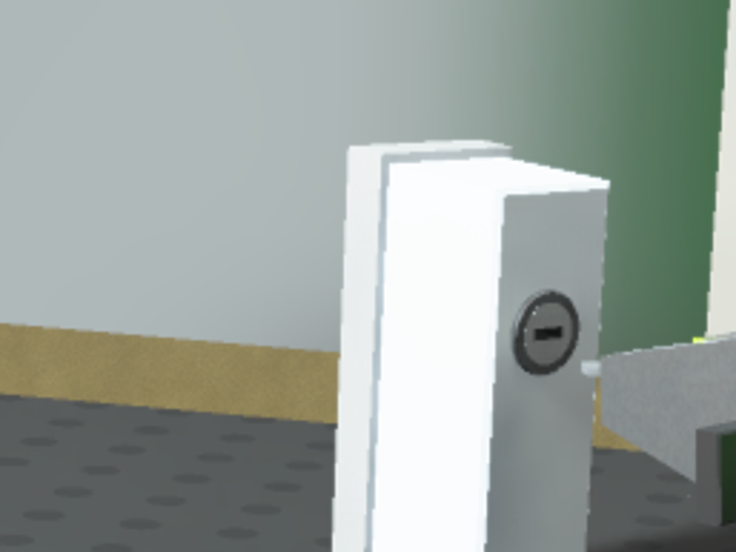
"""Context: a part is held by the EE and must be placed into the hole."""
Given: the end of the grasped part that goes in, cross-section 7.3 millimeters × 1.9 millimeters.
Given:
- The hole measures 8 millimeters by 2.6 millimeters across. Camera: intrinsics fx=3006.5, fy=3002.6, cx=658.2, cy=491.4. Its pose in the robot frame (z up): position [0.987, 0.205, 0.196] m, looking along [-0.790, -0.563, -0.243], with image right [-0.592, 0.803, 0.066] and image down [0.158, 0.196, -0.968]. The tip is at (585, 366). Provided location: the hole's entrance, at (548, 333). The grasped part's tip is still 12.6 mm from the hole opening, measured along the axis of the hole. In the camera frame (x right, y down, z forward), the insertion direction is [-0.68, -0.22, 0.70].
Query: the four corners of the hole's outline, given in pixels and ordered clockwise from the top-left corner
(534, 329), (562, 326), (561, 338), (533, 341)
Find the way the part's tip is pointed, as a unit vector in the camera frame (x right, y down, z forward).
[-0.64, -0.18, 0.74]
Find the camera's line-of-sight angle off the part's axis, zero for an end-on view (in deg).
40°
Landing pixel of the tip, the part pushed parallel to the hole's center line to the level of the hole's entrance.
(545, 354)
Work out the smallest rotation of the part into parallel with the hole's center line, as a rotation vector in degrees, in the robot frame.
[-3, 0, 3]
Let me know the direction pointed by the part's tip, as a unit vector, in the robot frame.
[-0.24, -0.97, -0.05]
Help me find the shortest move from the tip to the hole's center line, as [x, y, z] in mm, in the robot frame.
[-0.4, 0.1, 4.5]
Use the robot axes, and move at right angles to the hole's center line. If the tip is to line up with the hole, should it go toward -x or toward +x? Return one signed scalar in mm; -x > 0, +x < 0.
0.4
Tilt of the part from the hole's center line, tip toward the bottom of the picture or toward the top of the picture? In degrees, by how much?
Hard to tell from this view: somewhere between 19° up and 10° down. I'd look again from closer, or from another side.
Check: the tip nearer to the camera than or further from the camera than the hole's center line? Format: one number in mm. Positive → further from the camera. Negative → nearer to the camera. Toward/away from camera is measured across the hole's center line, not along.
0.9
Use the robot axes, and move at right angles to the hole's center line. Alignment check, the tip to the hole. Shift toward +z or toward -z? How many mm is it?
+z, 4.5 mm
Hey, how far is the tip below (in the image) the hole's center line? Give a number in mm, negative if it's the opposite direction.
4.4
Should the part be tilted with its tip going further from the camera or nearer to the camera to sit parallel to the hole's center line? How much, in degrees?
Unclear from this view: probably between 18° nearer and 10° further. I'd look again from closer, or from another side.
